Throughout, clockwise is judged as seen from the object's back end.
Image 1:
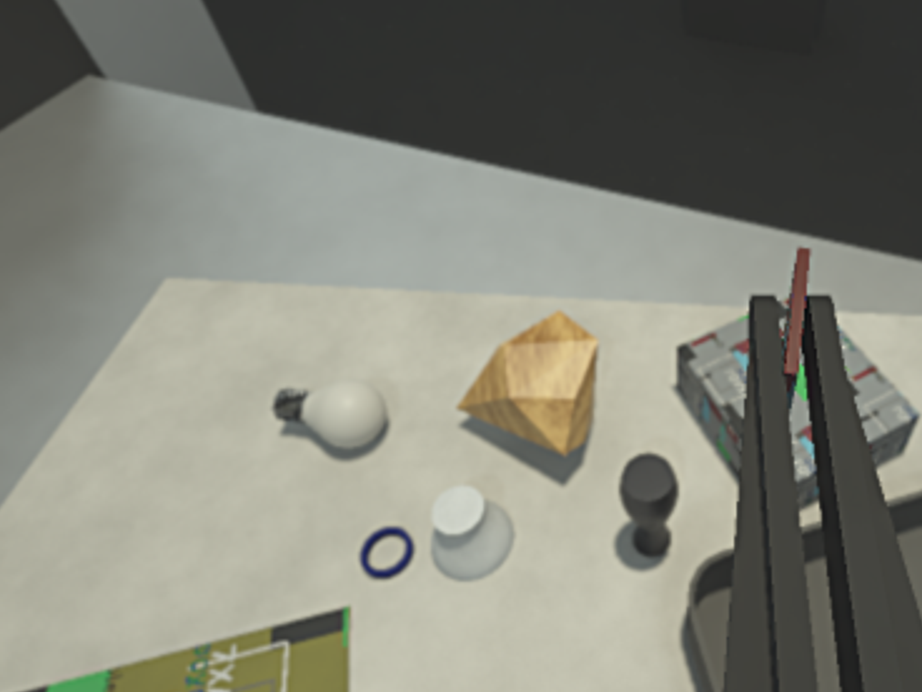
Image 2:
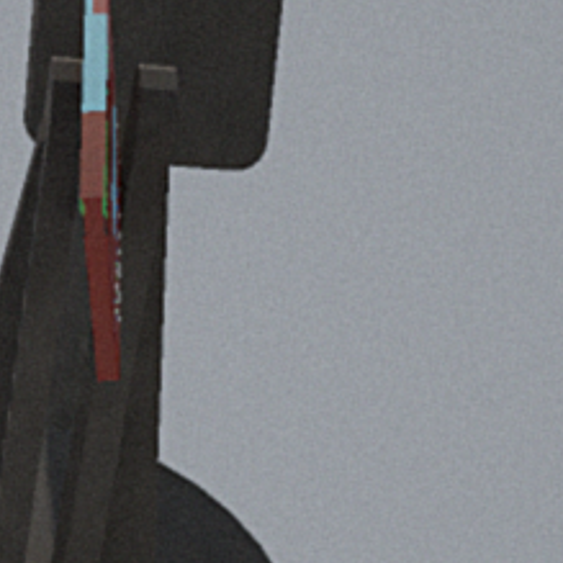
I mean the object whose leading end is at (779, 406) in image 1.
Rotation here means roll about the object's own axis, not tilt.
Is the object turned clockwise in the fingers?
Yes

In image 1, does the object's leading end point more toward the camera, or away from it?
Away

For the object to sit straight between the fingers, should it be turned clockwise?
No
